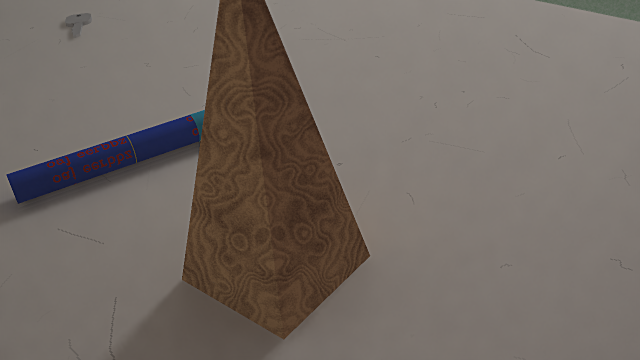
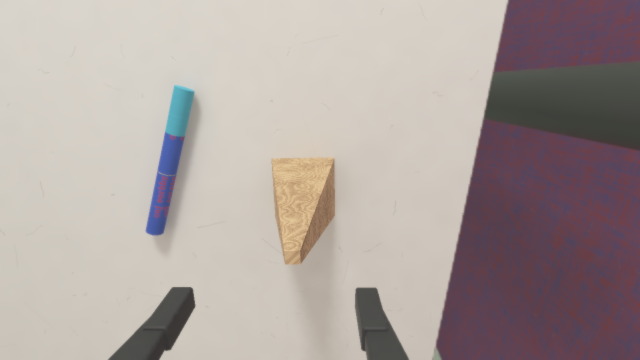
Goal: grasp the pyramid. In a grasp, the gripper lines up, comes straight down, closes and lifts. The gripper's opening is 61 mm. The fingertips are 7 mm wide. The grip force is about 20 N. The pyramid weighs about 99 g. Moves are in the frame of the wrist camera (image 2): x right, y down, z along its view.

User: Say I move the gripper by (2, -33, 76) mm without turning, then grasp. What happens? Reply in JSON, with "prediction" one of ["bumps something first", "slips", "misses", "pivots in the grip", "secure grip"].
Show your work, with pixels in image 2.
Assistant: Open fingertips: (247, 197) and (344, 197)
Their height above the table: 95 mm
Way in: clear.
Between the pads: nothing. They close 12 mm to the side of it.
Answer: {"prediction": "misses"}

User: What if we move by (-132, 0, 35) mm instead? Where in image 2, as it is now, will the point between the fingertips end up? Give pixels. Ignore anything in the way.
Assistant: (19, 270)
